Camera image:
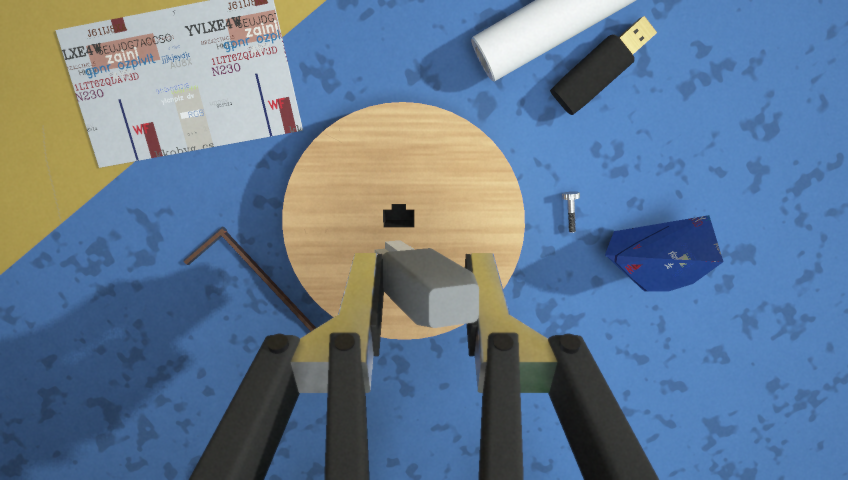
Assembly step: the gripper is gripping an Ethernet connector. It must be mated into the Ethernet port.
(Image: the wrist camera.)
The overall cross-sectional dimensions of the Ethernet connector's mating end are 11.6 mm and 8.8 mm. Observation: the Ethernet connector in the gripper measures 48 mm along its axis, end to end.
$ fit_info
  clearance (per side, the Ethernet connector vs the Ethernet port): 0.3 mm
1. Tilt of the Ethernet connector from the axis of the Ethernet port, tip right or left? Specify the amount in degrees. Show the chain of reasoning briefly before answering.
Tip at (392, 258)
30 mm back along its center line: (427, 284)
If it were straight, that would be at (386, 289)
The difference has a component of 40.9 px right
At about 3.87 px/mm, that's 40.9 / 3.87 = 10.6 mm
Its back end leans asin(10.6 / 30) = 21° that way, so its tip points left
Answer: Left, 21°
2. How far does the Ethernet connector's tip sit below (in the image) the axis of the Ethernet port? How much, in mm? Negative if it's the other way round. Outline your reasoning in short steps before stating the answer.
Tip at (392, 258), Ethernet port at (398, 218)
Gap along the axis ≈ 44.9 mm
Pushed straight in, it lands at (399, 227)
Its miss has a component of 8.8 px down in the image
Scale that way ≈ 2.51 px/mm
Offset = 8.8 / 2.51 = 3.5 mm
Answer: +3.5
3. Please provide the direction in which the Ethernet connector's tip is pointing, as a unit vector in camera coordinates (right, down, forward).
[-0.35, -0.20, 0.91]
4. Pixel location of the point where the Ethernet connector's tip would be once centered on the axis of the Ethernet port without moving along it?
(392, 247)
